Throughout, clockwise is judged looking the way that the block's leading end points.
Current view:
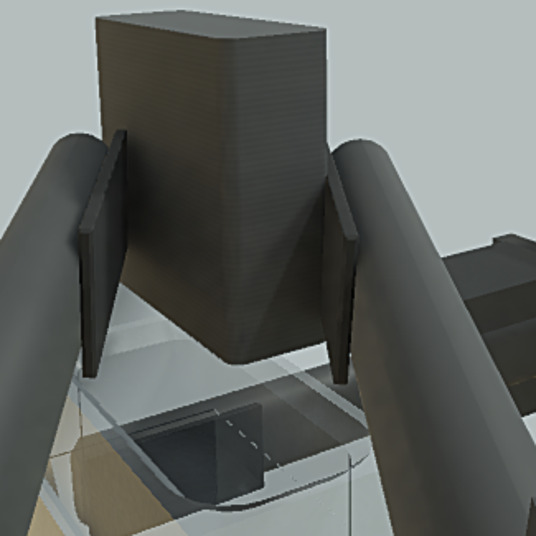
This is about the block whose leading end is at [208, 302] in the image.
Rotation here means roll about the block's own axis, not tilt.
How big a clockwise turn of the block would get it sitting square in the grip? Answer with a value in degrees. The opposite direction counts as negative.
29.4

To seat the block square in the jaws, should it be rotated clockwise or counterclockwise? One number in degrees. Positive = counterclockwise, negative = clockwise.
-29.4
